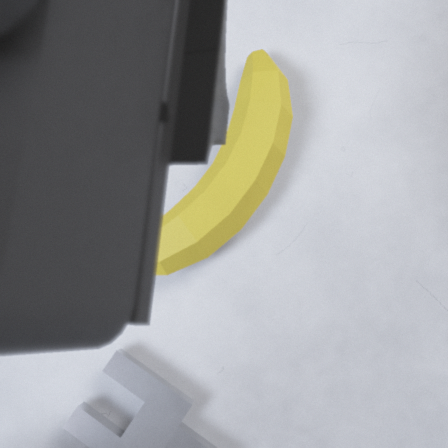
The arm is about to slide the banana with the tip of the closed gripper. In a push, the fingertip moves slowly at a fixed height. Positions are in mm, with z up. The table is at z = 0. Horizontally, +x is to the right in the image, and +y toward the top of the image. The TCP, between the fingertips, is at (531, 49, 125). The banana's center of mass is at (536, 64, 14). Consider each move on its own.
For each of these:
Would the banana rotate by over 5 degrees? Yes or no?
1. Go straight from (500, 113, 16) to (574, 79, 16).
Yes
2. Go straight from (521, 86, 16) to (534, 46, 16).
Yes
